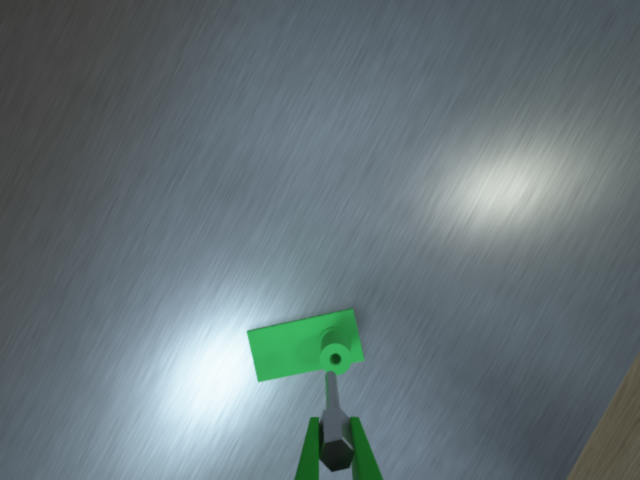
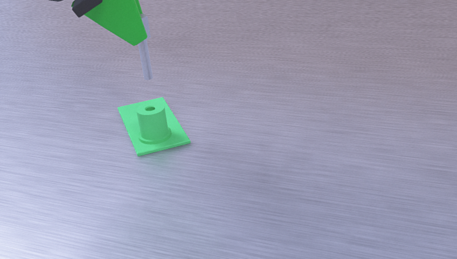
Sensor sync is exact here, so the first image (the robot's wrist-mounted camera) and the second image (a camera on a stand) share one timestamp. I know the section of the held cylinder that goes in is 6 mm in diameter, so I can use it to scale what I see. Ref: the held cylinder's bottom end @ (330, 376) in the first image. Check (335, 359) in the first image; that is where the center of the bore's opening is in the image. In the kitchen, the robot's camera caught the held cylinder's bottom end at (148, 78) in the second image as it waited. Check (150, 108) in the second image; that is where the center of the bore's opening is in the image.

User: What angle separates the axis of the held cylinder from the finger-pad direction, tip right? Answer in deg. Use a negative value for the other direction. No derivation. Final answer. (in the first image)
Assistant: 0

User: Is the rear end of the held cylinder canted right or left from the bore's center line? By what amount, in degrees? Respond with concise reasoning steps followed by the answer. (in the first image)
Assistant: Tip at (330, 376)
30 mm back along its center line: (334, 422)
If it were straight, that would be at (331, 422)
The difference has a component of 3.2 px right
At about 2.54 px/mm, that's 3.2 / 2.54 = 1.3 mm
Its rear end leans asin(1.3 / 30) = 2° that way, so its tip points left
Final answer: Right, 2 degrees

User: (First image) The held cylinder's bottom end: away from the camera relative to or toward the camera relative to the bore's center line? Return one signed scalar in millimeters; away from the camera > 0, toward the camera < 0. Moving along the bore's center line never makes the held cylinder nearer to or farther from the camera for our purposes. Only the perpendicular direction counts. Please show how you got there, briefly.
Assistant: The first image: tip at (330, 376), bore at (335, 359)
The second image: tip at (148, 78), bore at (150, 108)
Let g be the gap along the axis, d the offset away from the first image's camera, and s the offset to the right in the first image
s ≈ -3.1 mm
In the first image it looks 8.1 mm out along the axis: 0.47 g + 0.88 d + 0.02 s = 8.1
In the second image it looks 20.5 mm out along the axis: 0.9 g + 0.02 d - 0.44 s = 20.5
Solving: g = 21.3 mm, d = -2.1 mm
Final answer: -2.1
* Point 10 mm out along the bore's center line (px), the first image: (336, 368)
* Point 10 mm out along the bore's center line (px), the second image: (148, 95)
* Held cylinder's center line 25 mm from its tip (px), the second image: (142, 43)
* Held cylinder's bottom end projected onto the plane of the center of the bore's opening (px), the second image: (153, 105)
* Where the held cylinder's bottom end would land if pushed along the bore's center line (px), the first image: (330, 355)

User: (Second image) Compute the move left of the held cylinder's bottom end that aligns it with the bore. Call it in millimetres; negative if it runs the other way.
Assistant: 2.2

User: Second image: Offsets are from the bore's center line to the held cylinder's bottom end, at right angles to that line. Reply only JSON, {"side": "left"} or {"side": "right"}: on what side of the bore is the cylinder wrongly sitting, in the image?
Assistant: {"side": "right"}
